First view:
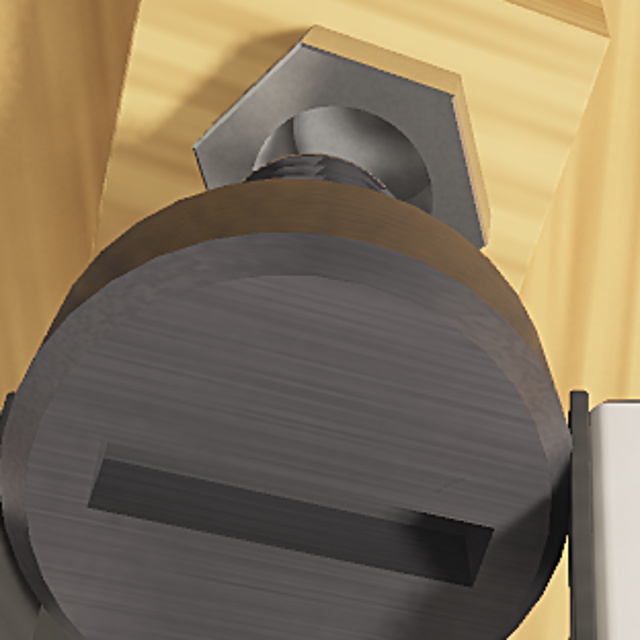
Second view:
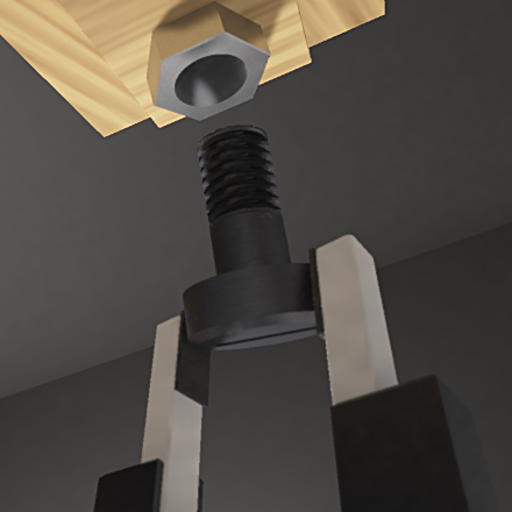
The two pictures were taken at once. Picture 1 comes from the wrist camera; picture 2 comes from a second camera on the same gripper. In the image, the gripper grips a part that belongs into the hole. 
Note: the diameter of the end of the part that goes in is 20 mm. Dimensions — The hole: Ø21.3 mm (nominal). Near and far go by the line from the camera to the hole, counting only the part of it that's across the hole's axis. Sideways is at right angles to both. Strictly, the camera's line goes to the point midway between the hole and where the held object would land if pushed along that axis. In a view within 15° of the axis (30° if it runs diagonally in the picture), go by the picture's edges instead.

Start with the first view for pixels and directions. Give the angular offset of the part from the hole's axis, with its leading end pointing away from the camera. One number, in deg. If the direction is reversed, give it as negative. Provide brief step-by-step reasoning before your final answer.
If it were straight, the part would be seen about 22° from end-on
It's seen about 19° from end-on
Its back end leans 22 - 19 = 3° closer to the camera, so its leading end points farther from the camera
=> 3

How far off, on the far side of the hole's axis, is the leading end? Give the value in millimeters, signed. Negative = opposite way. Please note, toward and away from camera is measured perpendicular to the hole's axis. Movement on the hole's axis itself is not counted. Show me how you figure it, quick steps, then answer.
The first view: leading end at (314, 243), hole at (342, 196)
The second view: leading end at (232, 141), hole at (211, 81)
Let g be the gap along the axis, d the offset away from the first view's camera, and s the offset to the right in the first view
s ≈ -0.7 mm
In the first view it looks 5.5 mm out along the axis: 0.34 g + 0.94 d + 0.01 s = 5.5
In the second view it looks 16.5 mm out along the axis: 0.79 g - 0.61 d - 0.01 s = 16.5
Solving: g = 19.9 mm, d = -1.3 mm
=> -1.3

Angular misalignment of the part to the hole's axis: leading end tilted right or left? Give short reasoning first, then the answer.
Leading end at (314, 243)
50 mm back along its center line: (298, 487)
If it were straight, that would be at (199, 493)
The difference has a component of 87.2 px right
At about 14.83 px/mm, that's 87.2 / 14.83 = 5.9 mm
Its back end leans asin(5.9 / 50) = 7° that way, so its leading end points left
=> left
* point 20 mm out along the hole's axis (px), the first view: (315, 256)
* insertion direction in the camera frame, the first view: [0.00, -0.47, 0.88]
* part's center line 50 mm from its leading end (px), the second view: (262, 321)
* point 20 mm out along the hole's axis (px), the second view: (229, 140)
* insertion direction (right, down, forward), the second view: [-0.24, -0.91, 0.33]
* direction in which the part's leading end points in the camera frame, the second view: [-0.14, -0.96, 0.25]
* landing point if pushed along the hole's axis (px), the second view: (214, 83)
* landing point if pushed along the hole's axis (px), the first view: (341, 185)

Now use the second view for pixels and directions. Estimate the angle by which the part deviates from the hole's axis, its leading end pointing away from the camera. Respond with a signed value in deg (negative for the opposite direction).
-4

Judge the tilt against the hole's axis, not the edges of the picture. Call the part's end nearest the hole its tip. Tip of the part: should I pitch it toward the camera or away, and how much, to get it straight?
Away, 4°
